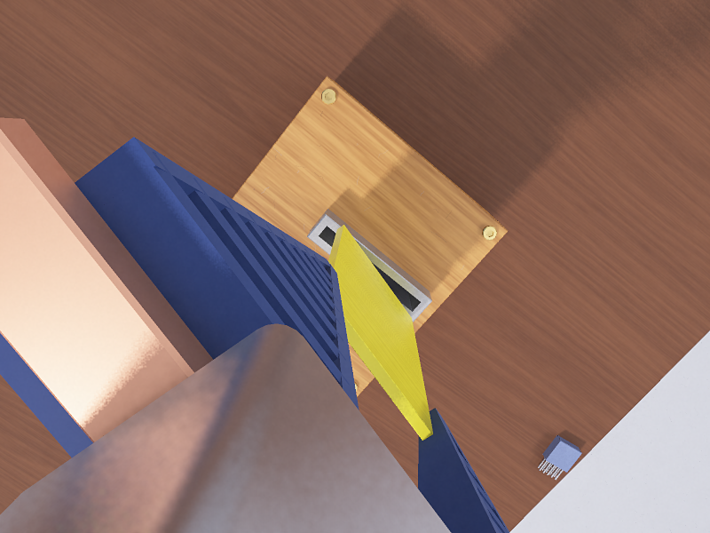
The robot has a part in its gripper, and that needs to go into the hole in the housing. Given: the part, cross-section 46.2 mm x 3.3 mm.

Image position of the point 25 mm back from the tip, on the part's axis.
[375, 292]

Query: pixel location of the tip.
[375, 274]

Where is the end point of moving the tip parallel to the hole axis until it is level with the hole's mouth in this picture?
[375, 273]

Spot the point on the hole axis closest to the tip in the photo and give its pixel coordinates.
[370, 270]

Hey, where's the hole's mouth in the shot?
[370, 269]

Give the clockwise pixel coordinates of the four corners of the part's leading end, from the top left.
[337, 229], [344, 224], [411, 317], [404, 322]

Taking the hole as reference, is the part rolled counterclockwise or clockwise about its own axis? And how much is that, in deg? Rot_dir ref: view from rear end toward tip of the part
15.0° clockwise

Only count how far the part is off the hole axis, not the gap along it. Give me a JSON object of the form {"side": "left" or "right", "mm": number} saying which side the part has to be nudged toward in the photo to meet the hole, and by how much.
{"side": "left", "mm": 2}

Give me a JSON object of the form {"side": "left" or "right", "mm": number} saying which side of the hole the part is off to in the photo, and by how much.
{"side": "right", "mm": 2}

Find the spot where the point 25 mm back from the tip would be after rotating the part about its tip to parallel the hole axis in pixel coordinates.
[375, 292]

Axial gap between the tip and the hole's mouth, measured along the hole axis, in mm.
Unclear from nearly end-on: roughly 0 to 20 mm. A look from the side would help.

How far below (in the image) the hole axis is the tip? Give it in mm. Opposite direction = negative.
2

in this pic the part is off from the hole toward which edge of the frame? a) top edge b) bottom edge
b

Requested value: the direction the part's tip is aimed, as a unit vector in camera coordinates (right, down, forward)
[0.03, -0.25, 0.97]

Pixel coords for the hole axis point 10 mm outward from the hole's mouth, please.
[370, 276]

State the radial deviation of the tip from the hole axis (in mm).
2
